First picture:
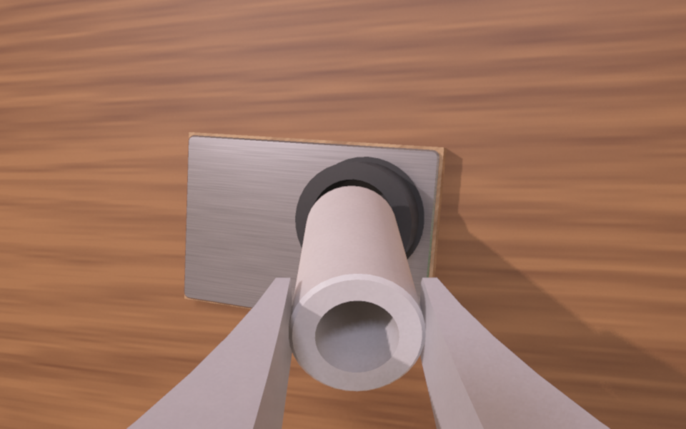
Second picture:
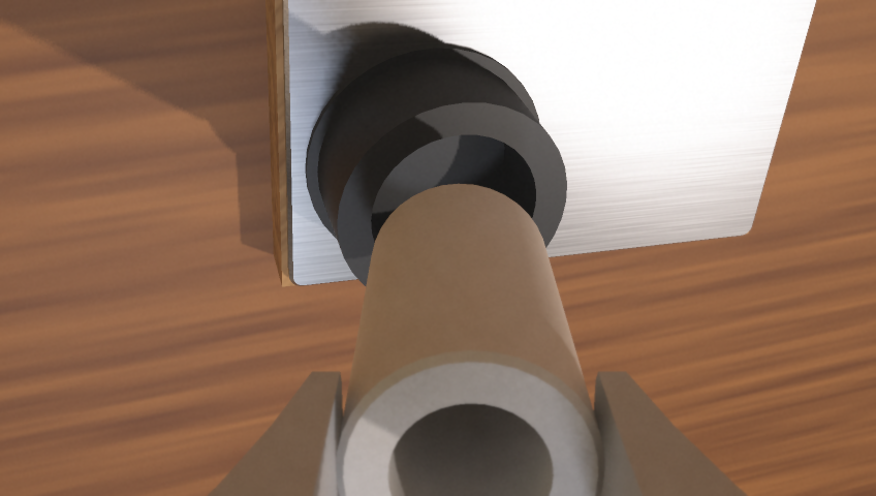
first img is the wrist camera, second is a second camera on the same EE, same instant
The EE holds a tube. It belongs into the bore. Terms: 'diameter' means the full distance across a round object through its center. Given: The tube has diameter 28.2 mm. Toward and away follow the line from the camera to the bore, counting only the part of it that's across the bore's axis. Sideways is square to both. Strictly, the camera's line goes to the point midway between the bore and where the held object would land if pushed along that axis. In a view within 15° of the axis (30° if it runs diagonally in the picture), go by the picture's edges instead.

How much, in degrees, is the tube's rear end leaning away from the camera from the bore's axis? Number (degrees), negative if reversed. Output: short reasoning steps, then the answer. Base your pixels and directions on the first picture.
Tip at (351,229)
50 mm back along its center line: (355,314)
If it were straight, that would be at (291,258)
The difference has a component of 28.7 px towards the camera
At about 4.24 px/mm, that's 28.7 / 4.24 = 6.8 mm
Its rear end leans asin(6.8 / 50) = 8° that way, so its tip points away from the camera
=> -8
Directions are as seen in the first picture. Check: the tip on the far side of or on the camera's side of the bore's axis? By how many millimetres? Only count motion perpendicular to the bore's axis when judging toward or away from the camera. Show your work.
The first picture: tip at (351,229), bore at (351,222)
The second picture: tip at (459,268), bore at (455,212)
Let g be the gap along the axis, d the offset away from the first picture's camera, and s the offset downward in the first picture
s ≈ 2.0 mm
In the first picture it looks 0.9 mm out along the axis: 0.28 g + 0.96 d - 0.02 s = 0.9
In the second picture it looks 8.1 mm out along the axis: 0.6 g - 0.01 d - 0.8 s = 8.1
Solving: g = 16.1 mm, d = -3.7 mm
=> camera's side, 3.7 mm
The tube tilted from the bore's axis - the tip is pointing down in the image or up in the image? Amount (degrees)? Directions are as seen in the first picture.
up, 20°
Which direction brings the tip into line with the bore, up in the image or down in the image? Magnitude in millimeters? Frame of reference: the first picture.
up, 2.0 mm
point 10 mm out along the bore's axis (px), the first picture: (343,226)
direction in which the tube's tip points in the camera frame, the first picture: [0.00, -0.35, 0.94]
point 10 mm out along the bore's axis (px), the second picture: (473,243)
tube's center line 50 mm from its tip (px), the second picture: (468,432)
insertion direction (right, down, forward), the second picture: [-0.28, -0.55, 0.79]
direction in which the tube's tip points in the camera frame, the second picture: [0.00, -0.35, 0.94]
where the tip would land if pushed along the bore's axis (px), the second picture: (431,215)
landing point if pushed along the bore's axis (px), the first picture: (363,223)
